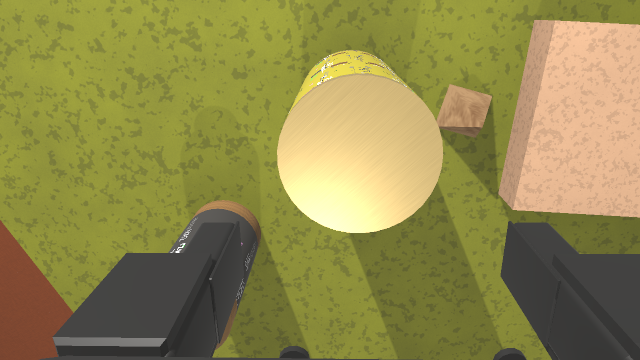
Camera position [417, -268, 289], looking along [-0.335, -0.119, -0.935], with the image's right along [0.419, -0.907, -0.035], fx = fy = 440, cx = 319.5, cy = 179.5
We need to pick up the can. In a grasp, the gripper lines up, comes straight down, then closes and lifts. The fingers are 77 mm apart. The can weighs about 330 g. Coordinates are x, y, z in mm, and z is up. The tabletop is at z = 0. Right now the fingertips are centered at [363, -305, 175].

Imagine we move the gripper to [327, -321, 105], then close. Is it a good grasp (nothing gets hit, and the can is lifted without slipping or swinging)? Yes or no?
No

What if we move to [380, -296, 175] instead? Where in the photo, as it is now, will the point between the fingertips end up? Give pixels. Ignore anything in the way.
[369, 187]

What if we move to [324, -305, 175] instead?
[315, 345]

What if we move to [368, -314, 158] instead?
[399, 221]

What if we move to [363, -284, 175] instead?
[306, 220]
